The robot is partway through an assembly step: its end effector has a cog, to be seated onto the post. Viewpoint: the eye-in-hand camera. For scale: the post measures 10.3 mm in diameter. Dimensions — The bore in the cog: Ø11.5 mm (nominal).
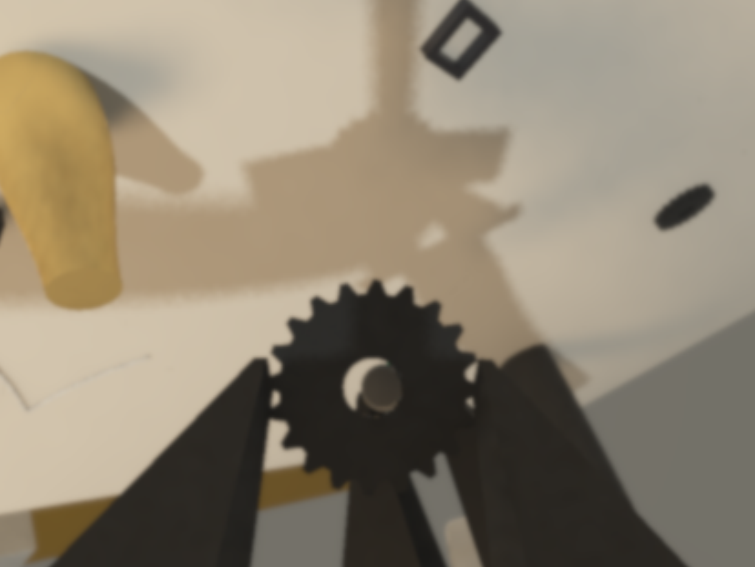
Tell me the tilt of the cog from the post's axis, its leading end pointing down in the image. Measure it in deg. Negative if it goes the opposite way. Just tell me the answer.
2
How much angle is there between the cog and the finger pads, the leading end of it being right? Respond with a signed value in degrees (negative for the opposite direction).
0
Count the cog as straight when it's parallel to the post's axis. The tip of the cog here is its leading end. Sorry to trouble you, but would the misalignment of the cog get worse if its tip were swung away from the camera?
Yes
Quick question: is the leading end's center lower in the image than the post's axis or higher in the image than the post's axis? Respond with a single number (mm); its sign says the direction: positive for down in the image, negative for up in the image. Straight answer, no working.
0.1
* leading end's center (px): (372, 387)
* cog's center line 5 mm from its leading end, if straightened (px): (365, 387)
